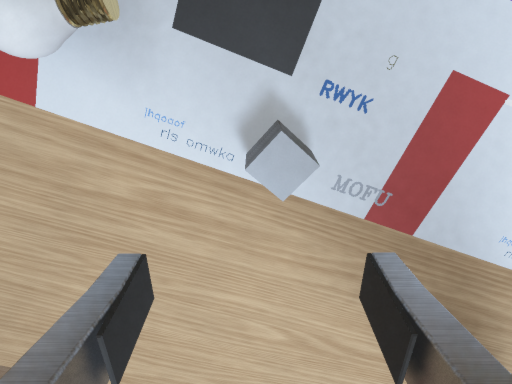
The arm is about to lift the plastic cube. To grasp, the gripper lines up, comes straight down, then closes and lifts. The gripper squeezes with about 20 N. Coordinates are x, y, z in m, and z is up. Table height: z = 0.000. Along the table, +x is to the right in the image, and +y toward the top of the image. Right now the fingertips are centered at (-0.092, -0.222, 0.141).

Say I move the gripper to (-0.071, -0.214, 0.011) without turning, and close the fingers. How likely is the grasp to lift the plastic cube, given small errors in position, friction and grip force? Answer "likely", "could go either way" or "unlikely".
likely

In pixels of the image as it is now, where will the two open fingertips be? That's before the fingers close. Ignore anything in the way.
(227, 156) and (337, 155)

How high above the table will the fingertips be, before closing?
0.011 m
